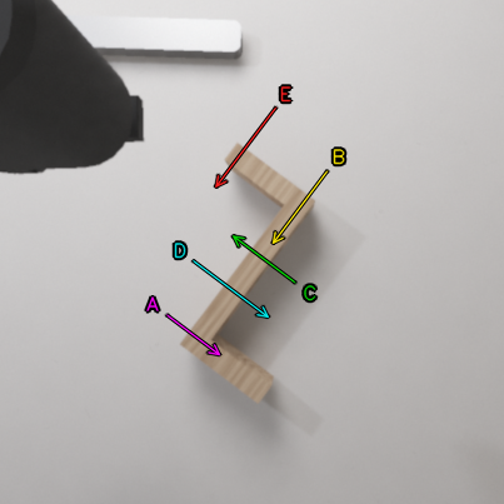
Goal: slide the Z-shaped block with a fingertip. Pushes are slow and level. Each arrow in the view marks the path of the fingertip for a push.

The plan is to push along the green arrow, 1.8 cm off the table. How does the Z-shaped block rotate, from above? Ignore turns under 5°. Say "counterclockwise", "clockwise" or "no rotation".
counterclockwise
